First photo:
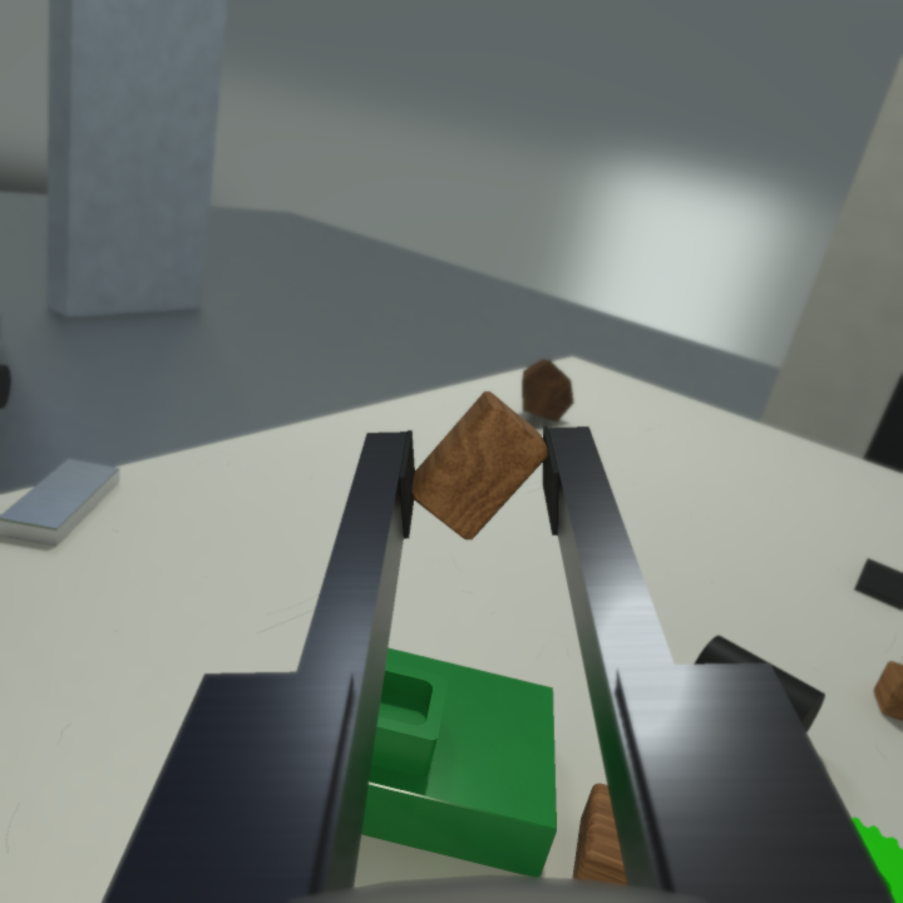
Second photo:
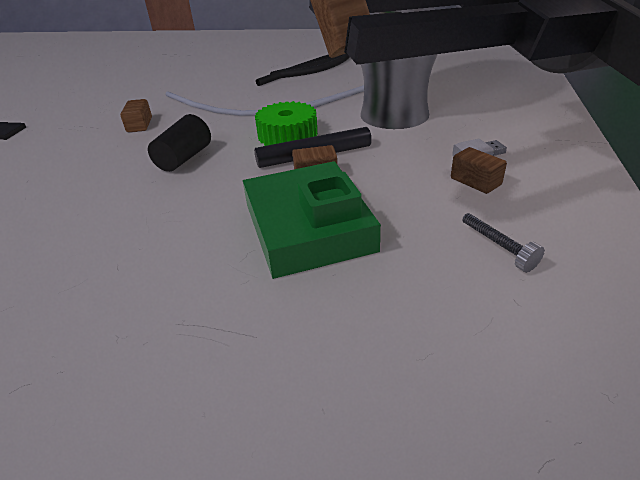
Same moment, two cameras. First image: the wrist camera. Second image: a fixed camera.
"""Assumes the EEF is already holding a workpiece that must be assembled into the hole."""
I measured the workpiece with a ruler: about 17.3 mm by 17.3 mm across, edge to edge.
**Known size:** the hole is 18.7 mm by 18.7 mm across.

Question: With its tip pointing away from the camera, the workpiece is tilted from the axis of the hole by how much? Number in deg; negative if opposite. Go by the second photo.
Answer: -24
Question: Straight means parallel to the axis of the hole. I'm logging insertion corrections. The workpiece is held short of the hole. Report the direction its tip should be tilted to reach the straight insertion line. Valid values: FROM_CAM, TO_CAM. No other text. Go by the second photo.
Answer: FROM_CAM
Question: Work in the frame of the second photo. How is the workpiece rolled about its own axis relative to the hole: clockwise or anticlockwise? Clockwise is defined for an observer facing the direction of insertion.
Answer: anticlockwise
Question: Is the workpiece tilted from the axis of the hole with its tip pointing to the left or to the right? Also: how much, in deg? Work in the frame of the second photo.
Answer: 18° right
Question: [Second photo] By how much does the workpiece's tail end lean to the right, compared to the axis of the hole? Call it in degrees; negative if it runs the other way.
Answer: -18
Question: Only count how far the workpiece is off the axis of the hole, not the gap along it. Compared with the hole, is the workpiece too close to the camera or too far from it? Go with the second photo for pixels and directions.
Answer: Too far
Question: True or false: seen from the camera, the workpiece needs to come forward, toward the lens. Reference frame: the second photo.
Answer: True
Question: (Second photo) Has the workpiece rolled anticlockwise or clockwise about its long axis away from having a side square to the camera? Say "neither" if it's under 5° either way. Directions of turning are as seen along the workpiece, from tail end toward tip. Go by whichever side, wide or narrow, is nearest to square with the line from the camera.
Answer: anticlockwise
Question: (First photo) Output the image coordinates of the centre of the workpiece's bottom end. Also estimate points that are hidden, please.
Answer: (439, 508)
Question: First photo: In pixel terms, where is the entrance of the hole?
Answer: (396, 696)
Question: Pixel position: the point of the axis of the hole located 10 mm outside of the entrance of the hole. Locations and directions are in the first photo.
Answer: (403, 666)
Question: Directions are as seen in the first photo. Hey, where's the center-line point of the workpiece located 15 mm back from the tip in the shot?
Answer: (483, 459)
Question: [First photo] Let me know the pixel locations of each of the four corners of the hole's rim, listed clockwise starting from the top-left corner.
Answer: (370, 667), (434, 682), (425, 727), (355, 710)
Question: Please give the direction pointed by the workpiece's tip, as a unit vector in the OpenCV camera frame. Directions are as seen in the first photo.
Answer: [-0.65, 0.74, 0.19]
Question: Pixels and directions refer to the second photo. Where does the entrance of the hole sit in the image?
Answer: (328, 188)
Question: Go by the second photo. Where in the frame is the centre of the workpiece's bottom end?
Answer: (353, 48)
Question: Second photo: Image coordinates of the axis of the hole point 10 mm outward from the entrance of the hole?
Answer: (327, 170)
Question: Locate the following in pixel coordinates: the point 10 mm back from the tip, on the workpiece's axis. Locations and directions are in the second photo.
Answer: (345, 24)
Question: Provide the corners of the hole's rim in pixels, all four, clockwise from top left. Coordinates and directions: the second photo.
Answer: (305, 182), (340, 175), (352, 193), (316, 201)
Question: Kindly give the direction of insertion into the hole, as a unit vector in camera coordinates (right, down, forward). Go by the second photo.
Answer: [0.06, 0.79, 0.62]
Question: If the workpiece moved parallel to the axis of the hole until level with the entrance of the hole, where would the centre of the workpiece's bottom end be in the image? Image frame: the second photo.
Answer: (354, 182)
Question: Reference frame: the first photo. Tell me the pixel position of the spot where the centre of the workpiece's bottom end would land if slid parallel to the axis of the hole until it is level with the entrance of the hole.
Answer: (388, 731)
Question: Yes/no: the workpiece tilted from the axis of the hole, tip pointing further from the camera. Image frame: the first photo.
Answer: no
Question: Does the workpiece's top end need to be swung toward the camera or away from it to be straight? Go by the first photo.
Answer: The top end needs to be swung toward the camera.
